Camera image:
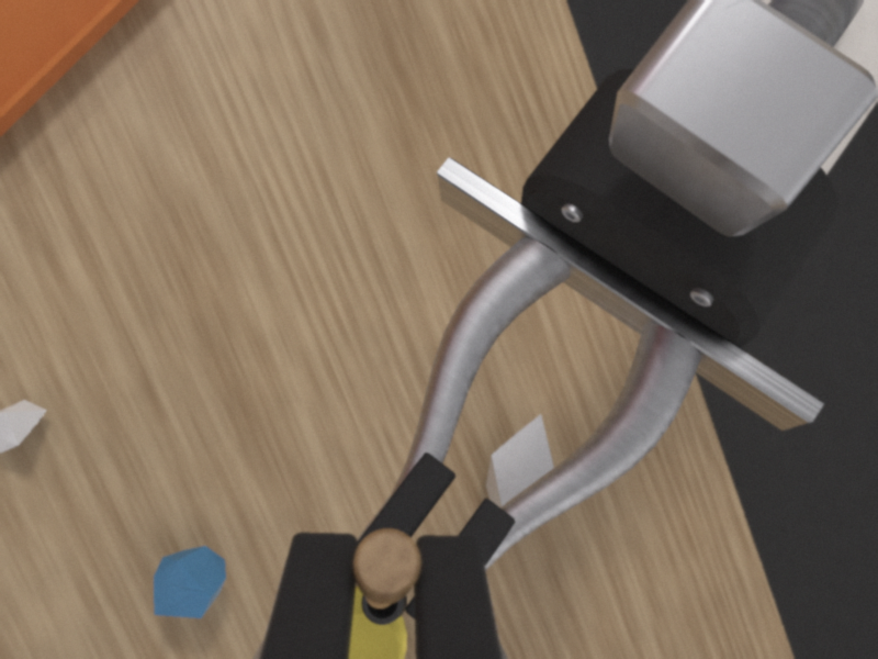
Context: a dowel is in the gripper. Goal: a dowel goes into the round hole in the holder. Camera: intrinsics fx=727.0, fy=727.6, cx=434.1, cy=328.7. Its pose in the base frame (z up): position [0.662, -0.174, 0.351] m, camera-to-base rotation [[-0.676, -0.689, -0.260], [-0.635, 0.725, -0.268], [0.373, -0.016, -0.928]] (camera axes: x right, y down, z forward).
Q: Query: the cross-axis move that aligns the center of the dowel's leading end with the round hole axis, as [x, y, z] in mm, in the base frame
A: [-0.1, 2.3, 0.1]
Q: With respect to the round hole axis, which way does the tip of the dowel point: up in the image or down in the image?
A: down
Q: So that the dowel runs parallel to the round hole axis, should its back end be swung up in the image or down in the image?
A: down
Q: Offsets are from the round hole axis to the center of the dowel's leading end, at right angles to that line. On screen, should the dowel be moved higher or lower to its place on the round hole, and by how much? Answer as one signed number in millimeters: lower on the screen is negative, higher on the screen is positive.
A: -2 mm
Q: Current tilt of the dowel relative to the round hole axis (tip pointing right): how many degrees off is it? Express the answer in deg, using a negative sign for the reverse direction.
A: -5
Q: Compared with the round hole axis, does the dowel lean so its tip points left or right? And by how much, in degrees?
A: left, 5 degrees
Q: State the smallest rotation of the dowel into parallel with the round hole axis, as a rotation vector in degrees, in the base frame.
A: [-6, 1, 3]
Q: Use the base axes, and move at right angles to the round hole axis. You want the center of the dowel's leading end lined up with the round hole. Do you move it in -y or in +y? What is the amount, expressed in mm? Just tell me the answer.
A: +y, 2 mm
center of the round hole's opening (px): [382, 602]
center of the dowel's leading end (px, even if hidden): [380, 592]
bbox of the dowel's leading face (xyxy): [368, 579, 392, 605]
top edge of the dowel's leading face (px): [380, 579]
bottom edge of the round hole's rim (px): [382, 618]
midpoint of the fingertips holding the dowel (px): [385, 562]
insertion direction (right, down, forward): [0.00, 0.34, 0.94]
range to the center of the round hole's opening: 16.4 cm
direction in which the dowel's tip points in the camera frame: [-0.09, 0.41, 0.91]
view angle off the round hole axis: 4 degrees
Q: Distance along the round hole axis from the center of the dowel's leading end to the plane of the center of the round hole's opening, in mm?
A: Unclear when looking along the axis: probably 17 to 34 mm. A side view would help.
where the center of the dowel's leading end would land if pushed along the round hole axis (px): [388, 592]
